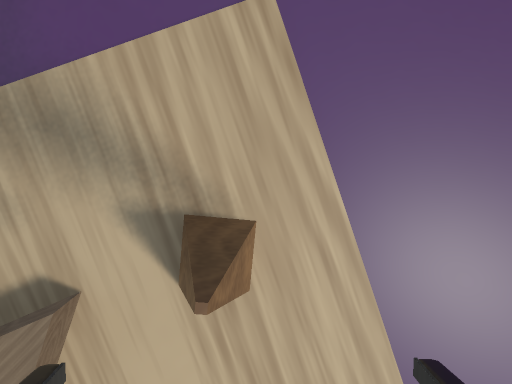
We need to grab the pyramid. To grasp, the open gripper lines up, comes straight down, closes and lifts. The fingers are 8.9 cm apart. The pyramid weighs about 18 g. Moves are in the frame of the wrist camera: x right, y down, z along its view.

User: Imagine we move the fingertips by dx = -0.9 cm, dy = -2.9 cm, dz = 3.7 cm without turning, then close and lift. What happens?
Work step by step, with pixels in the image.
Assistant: Open fingertips: (96, 236) and (344, 236)
Their height above the table: 4.4 cm
Way in: clear.
Between the pads: nothing. They close 0.8 cm to the side of it.
Answer: The fingers miss it, and close on air.

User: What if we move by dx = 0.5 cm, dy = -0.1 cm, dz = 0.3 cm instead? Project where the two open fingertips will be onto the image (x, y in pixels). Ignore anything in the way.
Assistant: (90, 361) and (426, 356)

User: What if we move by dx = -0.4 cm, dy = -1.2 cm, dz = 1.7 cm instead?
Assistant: (83, 301) and (375, 298)
